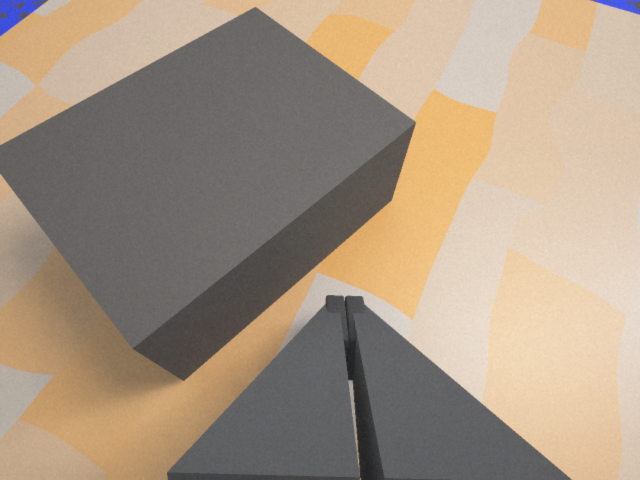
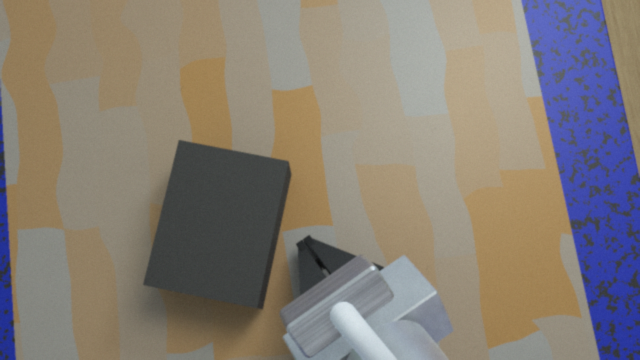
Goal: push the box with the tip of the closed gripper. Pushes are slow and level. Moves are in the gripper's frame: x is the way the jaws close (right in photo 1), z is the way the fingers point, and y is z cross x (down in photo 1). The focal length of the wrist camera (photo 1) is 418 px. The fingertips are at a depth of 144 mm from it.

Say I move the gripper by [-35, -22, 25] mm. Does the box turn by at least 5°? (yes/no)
no

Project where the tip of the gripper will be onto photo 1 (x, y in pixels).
[250, 226]

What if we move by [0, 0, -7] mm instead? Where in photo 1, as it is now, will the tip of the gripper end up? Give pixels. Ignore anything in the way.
[344, 324]
